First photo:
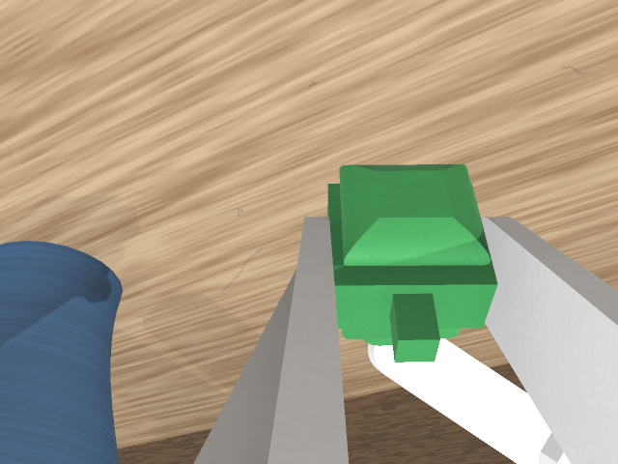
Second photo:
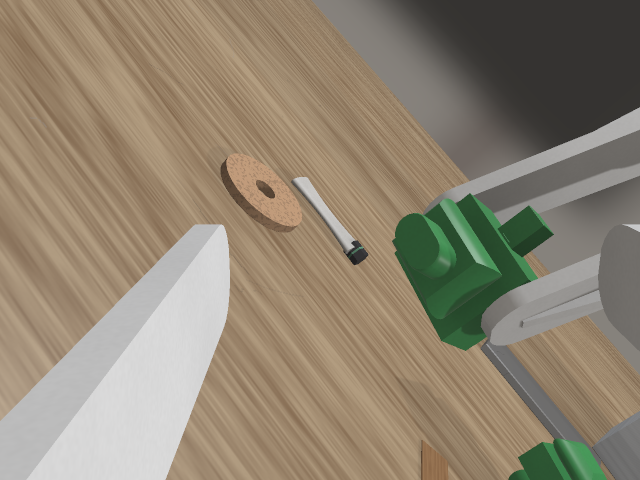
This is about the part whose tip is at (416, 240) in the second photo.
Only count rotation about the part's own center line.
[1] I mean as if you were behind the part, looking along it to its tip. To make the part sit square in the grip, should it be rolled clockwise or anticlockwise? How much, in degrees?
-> 0°
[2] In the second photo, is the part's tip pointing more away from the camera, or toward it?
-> Toward
